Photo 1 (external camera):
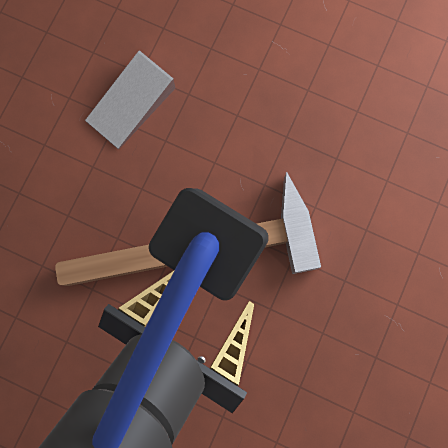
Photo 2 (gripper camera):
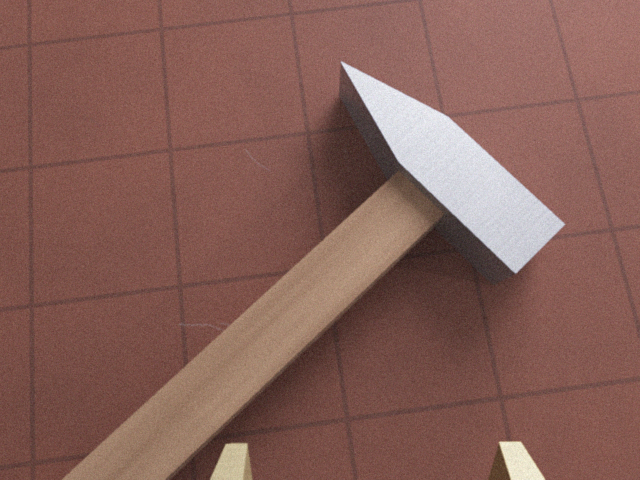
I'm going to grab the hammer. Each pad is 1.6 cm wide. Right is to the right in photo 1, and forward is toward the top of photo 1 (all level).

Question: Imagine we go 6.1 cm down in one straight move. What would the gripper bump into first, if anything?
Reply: The table
